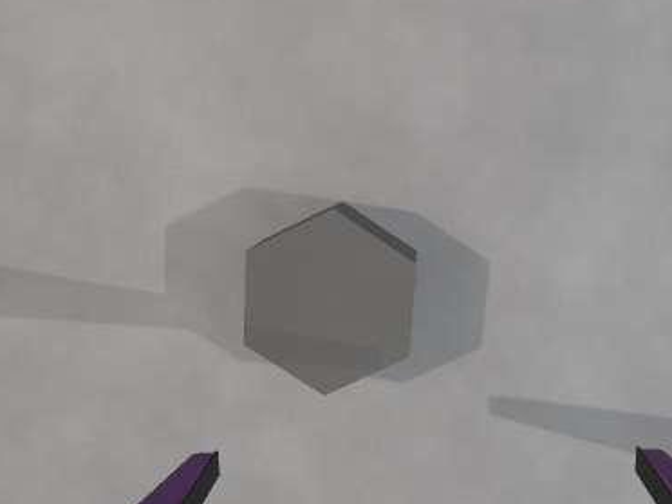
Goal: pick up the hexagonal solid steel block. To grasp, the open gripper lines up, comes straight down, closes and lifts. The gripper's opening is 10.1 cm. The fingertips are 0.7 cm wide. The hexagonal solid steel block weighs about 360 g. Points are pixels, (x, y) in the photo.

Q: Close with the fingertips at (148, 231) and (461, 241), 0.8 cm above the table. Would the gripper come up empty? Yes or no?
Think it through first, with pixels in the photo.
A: Way in: clear.
The fingers overlap it by 1.1 cm from their tips.
They meet a corner or a slope.
That's too steep for friction to hold.
Answer: Yes
